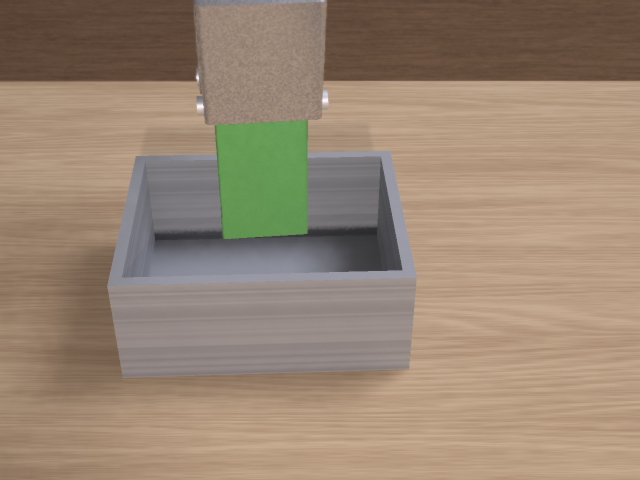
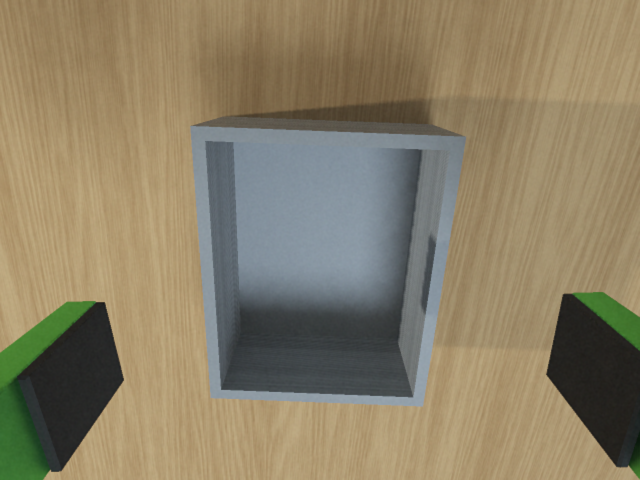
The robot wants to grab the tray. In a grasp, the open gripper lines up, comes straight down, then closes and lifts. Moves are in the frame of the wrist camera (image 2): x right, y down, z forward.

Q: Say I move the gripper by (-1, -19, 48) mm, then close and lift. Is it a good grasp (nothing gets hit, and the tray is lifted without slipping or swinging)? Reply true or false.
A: true

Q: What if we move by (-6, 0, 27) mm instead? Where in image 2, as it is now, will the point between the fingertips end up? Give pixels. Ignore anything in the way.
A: (309, 317)

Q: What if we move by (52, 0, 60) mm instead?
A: (457, 301)
